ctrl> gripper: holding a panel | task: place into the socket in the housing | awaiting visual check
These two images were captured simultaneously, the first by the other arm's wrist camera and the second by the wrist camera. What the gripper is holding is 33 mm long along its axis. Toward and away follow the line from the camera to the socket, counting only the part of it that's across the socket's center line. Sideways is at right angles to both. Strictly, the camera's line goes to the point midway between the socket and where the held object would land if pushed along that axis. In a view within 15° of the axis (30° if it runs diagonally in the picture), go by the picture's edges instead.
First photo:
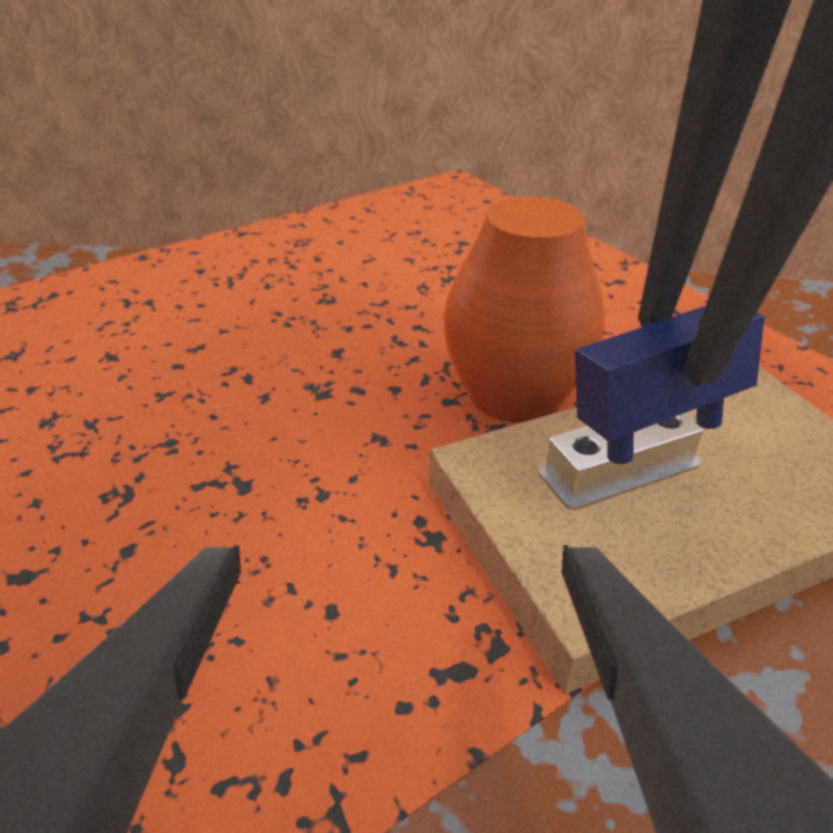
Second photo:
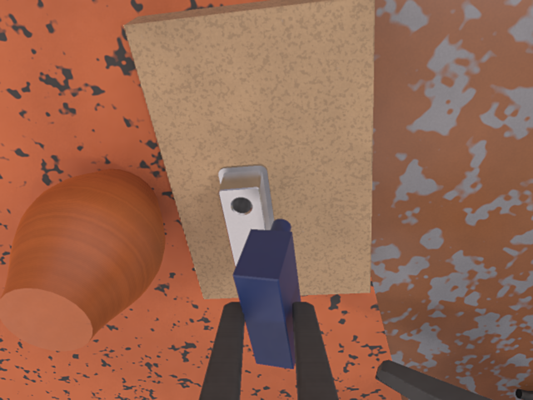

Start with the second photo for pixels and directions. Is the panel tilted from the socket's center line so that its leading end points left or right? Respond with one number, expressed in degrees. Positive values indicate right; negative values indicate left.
+9.4
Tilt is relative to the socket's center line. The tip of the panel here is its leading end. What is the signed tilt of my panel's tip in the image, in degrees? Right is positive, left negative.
9.4°
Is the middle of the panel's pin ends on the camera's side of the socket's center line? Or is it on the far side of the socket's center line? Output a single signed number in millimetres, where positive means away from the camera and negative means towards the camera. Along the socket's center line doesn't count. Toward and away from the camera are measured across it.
-1.7
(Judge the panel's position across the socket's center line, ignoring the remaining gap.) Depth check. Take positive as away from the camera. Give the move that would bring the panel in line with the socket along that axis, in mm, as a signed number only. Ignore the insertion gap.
+1.7
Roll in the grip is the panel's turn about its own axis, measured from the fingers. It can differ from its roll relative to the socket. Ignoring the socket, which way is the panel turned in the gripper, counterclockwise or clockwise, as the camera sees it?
It's turned counterclockwise in the gripper.
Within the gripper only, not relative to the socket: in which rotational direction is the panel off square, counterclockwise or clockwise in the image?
Counterclockwise
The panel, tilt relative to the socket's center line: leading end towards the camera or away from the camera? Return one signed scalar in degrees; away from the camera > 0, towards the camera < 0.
-6.4
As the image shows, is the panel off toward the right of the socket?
Yes
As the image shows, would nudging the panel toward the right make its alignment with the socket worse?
Yes
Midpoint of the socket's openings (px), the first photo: [627, 432]
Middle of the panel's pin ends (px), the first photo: [665, 440]
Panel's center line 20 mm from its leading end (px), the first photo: [668, 376]
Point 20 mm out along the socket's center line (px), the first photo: [641, 378]
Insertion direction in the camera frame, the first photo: [-0.01, 0.78, 0.63]
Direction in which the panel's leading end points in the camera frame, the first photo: [0.14, 0.85, 0.51]
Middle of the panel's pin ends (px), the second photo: [286, 254]
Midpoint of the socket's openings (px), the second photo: [247, 236]
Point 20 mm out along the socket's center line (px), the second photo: [241, 271]
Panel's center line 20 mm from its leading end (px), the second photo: [274, 295]
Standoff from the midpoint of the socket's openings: 10.0 mm
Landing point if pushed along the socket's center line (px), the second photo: [287, 237]
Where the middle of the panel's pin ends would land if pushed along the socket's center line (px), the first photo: [657, 467]
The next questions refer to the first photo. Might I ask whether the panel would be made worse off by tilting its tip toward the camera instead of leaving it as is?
Yes
